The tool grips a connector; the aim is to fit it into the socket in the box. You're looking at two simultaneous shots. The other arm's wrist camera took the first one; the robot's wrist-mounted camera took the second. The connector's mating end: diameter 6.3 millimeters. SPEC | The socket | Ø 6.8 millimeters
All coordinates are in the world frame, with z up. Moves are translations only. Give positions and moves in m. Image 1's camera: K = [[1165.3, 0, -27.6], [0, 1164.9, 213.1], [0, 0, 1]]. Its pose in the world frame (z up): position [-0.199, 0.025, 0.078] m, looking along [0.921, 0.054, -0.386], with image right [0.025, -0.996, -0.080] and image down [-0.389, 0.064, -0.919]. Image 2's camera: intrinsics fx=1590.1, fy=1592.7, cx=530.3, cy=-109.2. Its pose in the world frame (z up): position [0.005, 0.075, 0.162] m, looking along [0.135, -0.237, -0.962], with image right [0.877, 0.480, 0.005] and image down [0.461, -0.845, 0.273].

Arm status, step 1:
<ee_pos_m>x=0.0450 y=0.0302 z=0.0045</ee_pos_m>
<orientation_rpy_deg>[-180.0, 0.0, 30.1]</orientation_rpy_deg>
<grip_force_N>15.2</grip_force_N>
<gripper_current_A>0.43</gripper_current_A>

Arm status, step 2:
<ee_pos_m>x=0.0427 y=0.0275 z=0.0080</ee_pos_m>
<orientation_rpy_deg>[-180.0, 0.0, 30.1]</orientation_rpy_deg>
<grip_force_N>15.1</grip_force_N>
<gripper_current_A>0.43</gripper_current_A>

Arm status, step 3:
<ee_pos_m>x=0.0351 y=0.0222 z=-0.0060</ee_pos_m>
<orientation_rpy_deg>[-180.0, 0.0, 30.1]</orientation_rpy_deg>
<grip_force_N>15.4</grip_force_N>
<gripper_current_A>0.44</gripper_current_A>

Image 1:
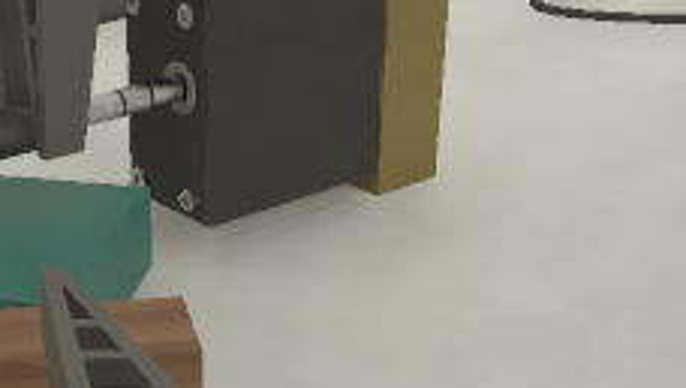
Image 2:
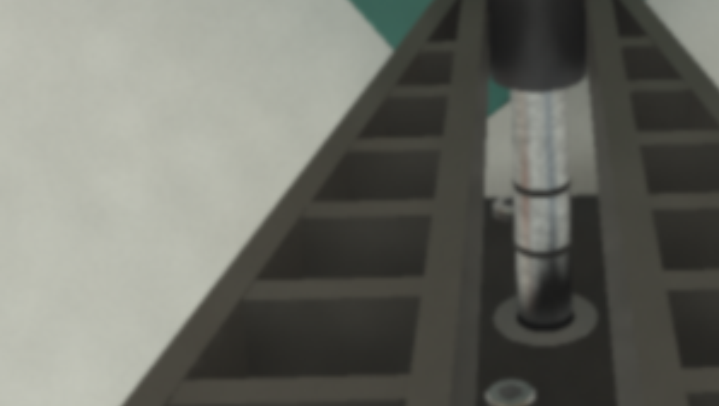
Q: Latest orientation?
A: [-180.0, 0.0, 30.1]
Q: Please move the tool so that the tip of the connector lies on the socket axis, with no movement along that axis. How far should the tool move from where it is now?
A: x=0.0000 y=0.0000 z=0.0000
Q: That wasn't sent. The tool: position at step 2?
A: x=0.0427 y=0.0275 z=0.0080
